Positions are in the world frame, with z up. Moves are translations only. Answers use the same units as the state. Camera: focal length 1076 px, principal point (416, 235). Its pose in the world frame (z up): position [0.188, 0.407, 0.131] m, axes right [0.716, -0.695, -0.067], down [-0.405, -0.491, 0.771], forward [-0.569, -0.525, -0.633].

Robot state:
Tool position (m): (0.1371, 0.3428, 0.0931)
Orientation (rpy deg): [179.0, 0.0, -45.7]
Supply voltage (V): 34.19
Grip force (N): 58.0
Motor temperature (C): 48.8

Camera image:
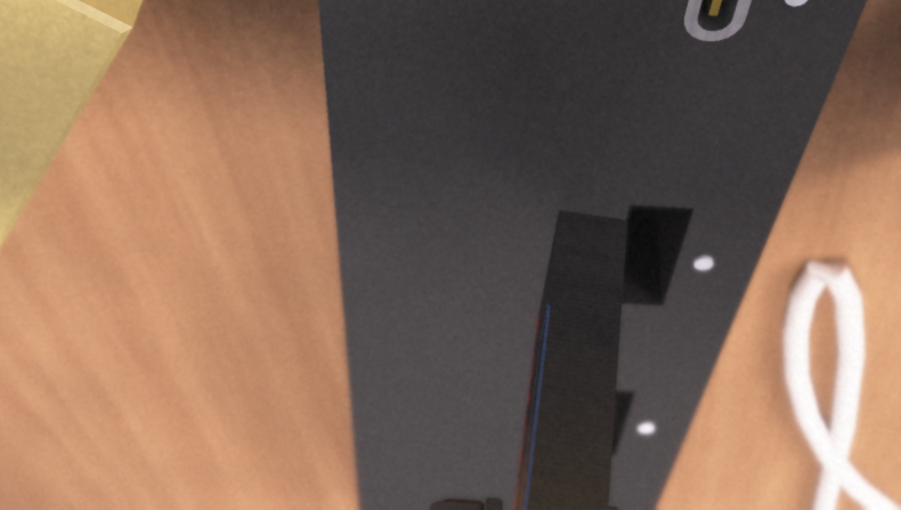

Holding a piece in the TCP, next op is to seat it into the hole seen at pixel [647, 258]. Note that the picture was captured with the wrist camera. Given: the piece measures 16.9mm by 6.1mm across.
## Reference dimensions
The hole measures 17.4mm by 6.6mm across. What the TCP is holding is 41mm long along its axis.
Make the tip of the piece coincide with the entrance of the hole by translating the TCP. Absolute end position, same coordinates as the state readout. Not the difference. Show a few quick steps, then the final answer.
Now at (0.1371, 0.3428, 0.0931)
Move by (-0.0013, -0.0142, -0.0109)
x: 0.1371 - 0.0013 = 0.1358
y: 0.3428 - 0.0142 = 0.3286
z: 0.0931 - 0.0109 = 0.0822
Answer: (0.1358, 0.3286, 0.0822)
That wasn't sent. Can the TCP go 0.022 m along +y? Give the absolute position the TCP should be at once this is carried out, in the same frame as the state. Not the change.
(0.1371, 0.3648, 0.0931)
